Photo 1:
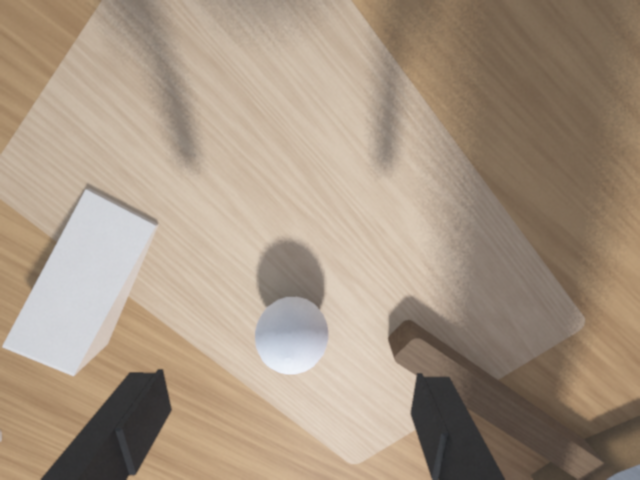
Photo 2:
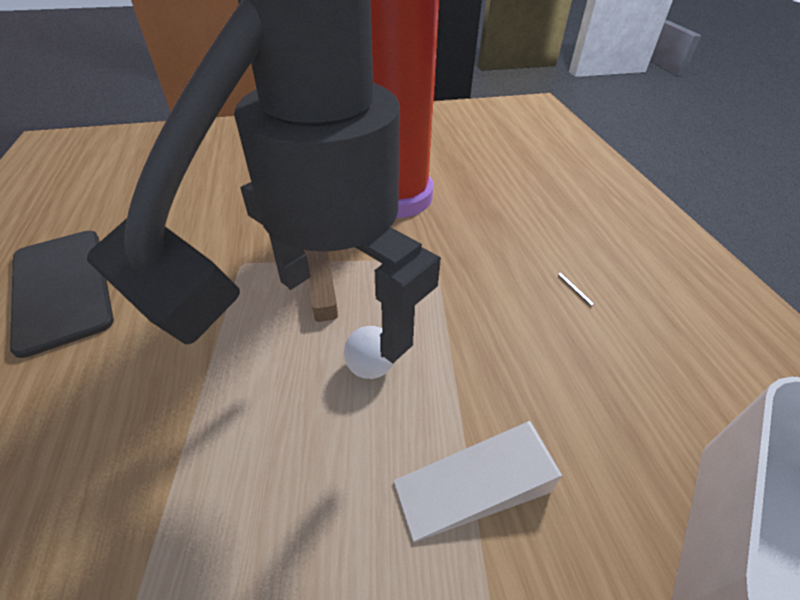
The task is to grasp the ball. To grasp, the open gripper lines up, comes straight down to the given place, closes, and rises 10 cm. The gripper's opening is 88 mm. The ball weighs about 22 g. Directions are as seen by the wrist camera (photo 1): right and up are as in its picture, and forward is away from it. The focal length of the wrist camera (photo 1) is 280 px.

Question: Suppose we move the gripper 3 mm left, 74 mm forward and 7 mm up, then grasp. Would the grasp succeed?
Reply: Yes

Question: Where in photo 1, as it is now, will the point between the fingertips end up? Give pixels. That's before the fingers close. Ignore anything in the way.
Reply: (298, 315)

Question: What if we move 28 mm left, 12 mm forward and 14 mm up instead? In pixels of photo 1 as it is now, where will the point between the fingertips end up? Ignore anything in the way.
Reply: (224, 341)

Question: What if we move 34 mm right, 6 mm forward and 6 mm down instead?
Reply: (380, 396)

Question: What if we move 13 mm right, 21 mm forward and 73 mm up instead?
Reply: (324, 196)

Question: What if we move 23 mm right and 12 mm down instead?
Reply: (355, 424)
